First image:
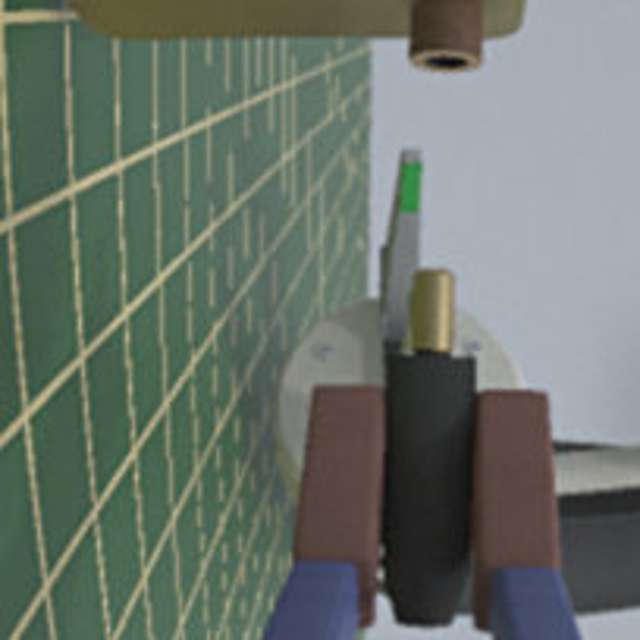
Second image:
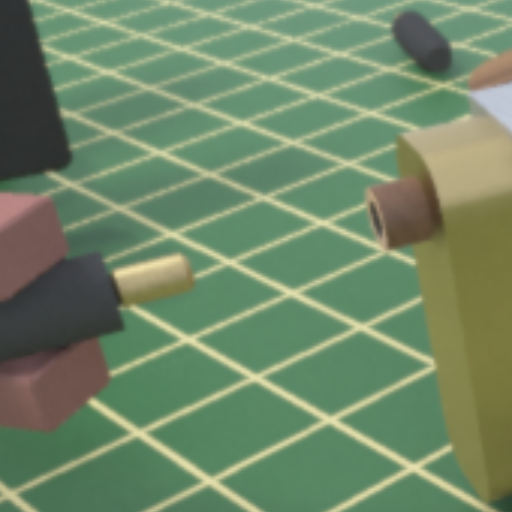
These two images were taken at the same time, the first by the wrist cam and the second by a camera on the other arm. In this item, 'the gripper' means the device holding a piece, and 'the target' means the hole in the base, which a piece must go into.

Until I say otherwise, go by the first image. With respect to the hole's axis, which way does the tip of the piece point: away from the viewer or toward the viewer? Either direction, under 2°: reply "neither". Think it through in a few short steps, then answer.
If it were straight, the piece would be seen about 83° from end-on
It's seen about 83° from end-on
Its tail end leans 83 - 83 = 0°
So: neither
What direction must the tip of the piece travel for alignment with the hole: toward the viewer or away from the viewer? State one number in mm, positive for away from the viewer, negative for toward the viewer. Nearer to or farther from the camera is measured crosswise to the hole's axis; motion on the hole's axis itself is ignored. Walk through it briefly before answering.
The first image: tip at (434, 269), hole at (445, 62)
The second image: tip at (191, 270), hole at (376, 219)
Let g be the gap along the axis, d the offset away from the first image's camera, and s the offset to the right in the first image
s ≈ -0.8 mm
In the first image it looks 26.1 mm out along the axis: 0.95 g + 0.3 d = 26.1
In the second image it looks 27.2 mm out along the axis: 0.98 g - 0.17 d - 0.07 s = 27.2
Solving: g = 27.6 mm, d = -0.5 mm
So: 0.5
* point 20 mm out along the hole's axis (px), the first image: (442, 211)
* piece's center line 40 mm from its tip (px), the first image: (424, 586)
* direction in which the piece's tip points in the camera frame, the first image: [0.03, -1.00, -0.04]
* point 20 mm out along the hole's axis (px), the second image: (242, 253)
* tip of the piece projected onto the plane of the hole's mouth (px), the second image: (376, 223)
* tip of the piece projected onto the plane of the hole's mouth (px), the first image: (439, 60)
